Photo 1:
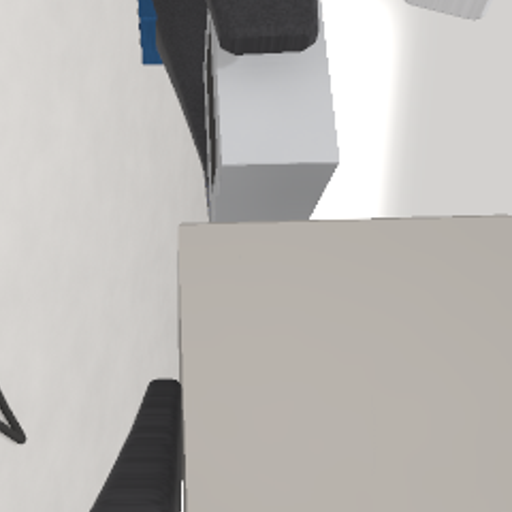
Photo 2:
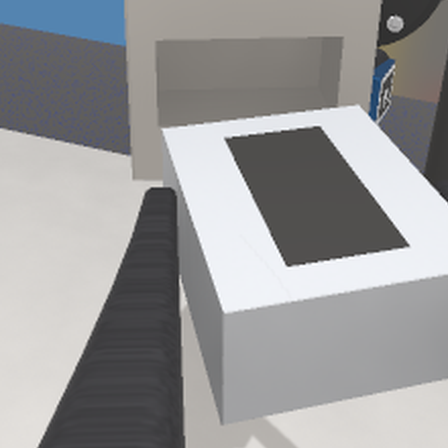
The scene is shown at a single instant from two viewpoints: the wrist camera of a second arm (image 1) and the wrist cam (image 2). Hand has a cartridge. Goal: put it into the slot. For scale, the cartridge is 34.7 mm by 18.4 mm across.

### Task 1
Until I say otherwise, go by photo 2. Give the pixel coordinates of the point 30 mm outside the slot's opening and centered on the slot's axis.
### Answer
(272, 178)
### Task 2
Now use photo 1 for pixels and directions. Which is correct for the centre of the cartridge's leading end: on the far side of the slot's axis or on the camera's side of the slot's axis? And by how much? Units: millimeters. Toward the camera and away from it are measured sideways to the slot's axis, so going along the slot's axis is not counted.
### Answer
camera's side, 1.5 mm
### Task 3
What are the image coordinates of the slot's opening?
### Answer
(314, 290)
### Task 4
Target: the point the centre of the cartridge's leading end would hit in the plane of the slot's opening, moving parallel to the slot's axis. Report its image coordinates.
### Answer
(277, 290)
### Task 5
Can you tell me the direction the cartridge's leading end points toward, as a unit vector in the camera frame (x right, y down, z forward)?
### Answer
[0.04, 0.94, -0.35]
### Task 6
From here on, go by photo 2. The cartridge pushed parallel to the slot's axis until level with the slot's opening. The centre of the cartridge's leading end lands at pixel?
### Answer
(248, 111)
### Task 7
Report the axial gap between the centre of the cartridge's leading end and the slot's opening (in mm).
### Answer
16.8 mm
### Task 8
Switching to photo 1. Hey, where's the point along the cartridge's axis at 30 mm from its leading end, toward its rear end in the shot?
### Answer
(256, 58)
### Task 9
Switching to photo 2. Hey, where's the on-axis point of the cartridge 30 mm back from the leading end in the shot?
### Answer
(331, 291)
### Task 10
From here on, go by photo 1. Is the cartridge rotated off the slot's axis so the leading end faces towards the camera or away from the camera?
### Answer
away
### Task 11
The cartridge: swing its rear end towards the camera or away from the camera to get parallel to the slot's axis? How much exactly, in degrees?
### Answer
away, 10°
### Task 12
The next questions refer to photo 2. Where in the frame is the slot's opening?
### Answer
(248, 83)
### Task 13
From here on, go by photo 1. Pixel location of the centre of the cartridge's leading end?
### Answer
(267, 204)
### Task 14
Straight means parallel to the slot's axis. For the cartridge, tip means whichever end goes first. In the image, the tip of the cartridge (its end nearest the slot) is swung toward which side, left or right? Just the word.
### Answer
left
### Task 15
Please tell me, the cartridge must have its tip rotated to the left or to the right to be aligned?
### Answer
To the right.
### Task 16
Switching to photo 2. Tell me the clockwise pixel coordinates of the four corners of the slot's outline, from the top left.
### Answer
(155, 40), (343, 36), (335, 124), (157, 128)
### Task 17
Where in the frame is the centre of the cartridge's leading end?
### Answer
(260, 161)
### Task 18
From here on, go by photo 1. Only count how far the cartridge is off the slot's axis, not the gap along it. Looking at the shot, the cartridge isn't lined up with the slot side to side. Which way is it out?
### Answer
Left
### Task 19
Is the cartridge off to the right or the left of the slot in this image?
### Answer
The left
